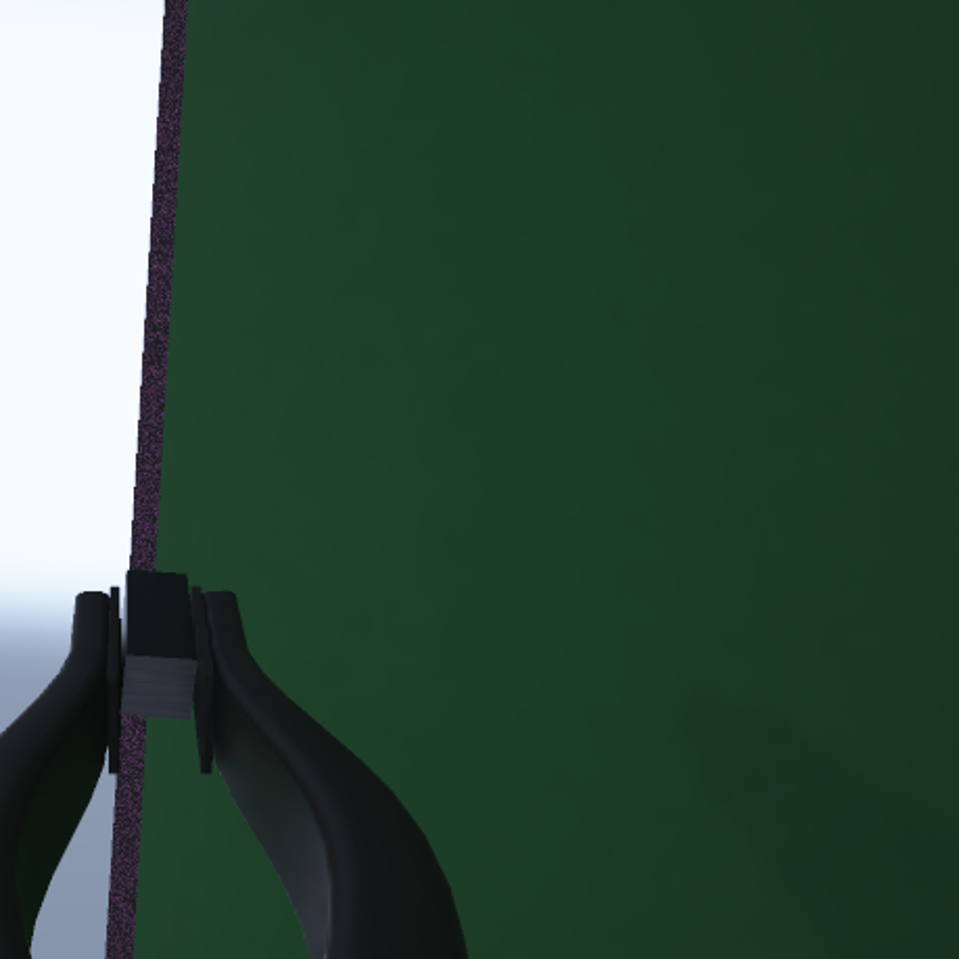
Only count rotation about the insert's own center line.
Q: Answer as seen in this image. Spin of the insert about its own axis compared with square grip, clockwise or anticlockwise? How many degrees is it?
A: clockwise, 5°
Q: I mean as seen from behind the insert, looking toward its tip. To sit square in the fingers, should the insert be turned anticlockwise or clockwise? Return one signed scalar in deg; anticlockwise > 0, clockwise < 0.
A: 5
